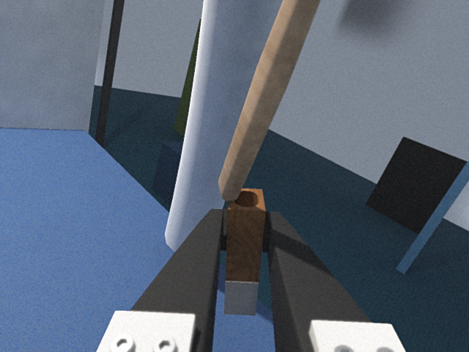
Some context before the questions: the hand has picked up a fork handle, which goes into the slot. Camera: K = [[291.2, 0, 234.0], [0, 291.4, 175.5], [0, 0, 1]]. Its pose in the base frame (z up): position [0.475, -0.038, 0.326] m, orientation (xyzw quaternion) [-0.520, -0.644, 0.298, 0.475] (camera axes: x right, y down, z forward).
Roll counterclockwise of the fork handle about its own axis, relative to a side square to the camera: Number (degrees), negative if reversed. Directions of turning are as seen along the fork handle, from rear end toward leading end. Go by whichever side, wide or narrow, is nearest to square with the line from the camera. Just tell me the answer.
32

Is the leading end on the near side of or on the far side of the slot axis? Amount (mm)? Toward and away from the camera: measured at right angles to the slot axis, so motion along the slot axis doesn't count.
1 mm to the near side

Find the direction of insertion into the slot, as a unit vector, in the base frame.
[0.00, 0.26, -0.97]

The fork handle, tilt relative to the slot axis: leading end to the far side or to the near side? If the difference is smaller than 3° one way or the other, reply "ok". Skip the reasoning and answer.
Far side

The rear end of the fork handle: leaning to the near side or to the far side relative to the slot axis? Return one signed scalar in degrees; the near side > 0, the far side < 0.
26

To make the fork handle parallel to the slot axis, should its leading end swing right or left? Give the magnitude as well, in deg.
13° right

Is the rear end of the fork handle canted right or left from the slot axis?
Right

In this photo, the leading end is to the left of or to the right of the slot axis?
Left

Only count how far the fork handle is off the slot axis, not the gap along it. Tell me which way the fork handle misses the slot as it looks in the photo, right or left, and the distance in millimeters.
Left, 9 millimeters

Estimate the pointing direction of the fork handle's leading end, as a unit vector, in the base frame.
[-0.43, 0.02, -0.90]

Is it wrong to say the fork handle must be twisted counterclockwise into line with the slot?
Yes

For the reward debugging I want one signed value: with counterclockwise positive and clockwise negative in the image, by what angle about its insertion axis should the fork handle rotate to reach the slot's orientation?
-21°
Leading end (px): x=225, y=194
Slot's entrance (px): x=246, y=198
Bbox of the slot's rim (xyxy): [234, 190, 258, 207]
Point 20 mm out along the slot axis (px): x=249, y=153
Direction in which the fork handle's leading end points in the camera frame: [-0.25, 0.63, 0.73]
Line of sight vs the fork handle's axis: 39°
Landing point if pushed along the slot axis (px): x=225, y=198
